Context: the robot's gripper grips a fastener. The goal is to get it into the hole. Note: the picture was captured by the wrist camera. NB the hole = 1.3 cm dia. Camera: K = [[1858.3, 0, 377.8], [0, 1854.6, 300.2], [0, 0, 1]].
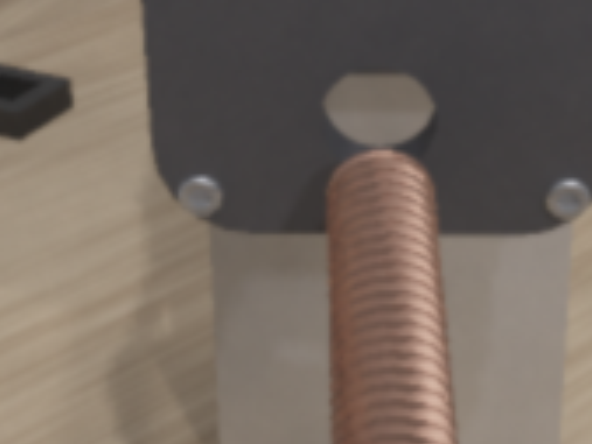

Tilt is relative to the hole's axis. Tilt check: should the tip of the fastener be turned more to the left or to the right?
right
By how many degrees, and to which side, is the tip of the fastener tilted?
3° to the left
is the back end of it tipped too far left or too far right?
right
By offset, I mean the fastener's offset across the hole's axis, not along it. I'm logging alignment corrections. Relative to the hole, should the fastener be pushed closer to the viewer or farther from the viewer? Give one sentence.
It should be pushed closer to the viewer.
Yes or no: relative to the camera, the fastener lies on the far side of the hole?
Yes
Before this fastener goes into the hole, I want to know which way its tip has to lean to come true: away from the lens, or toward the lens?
Away from the lens
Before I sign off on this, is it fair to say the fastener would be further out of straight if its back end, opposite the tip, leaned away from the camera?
Yes
